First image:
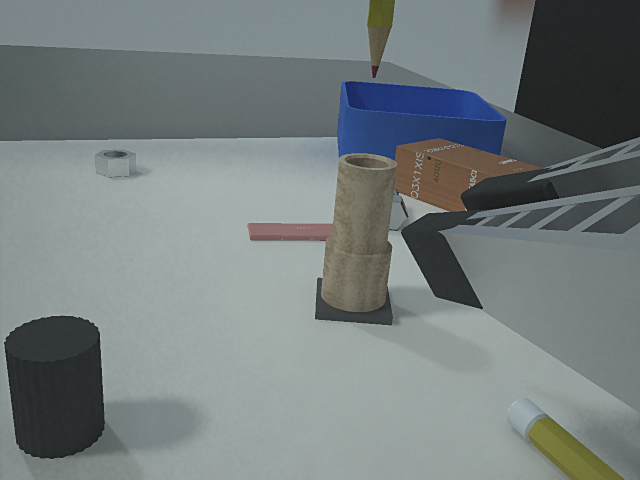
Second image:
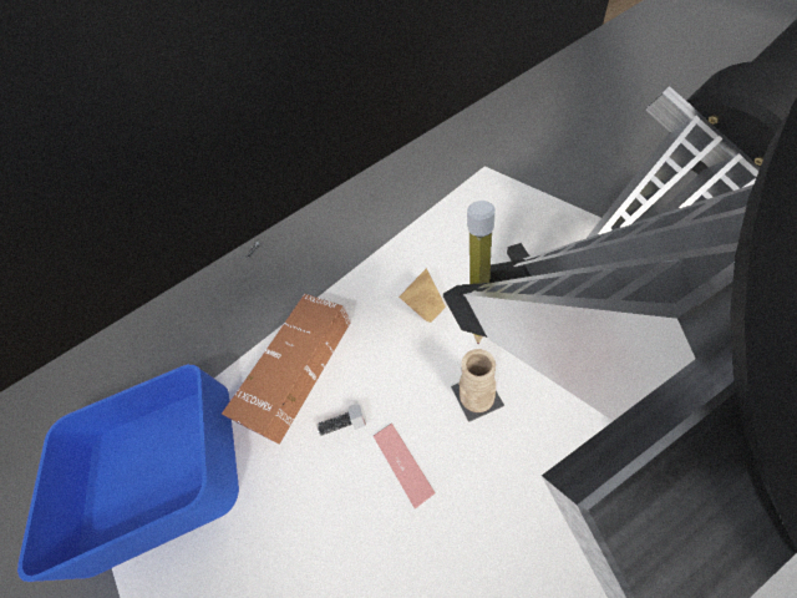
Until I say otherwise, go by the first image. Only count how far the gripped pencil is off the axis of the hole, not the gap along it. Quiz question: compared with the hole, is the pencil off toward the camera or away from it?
Away from it
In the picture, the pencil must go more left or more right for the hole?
More right
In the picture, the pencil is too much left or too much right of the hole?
Too much left
